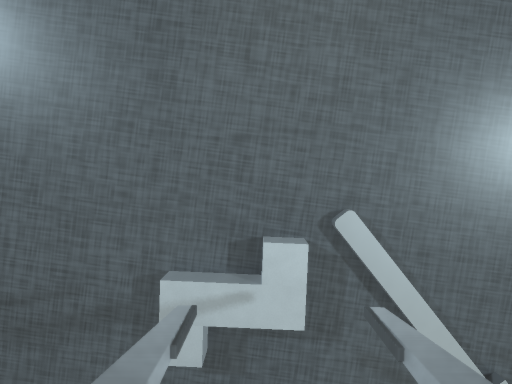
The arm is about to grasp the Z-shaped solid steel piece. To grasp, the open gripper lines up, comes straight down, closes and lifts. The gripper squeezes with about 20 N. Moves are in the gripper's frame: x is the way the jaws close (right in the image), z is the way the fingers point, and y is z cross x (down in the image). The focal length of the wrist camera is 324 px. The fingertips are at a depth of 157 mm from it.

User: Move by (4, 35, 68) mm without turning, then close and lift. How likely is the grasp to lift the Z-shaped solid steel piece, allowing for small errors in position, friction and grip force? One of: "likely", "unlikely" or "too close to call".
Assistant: unlikely

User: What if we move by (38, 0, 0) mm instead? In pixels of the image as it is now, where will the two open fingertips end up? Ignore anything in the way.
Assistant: (274, 310) and (441, 312)

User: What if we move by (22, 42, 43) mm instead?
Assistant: (245, 348) and (375, 349)
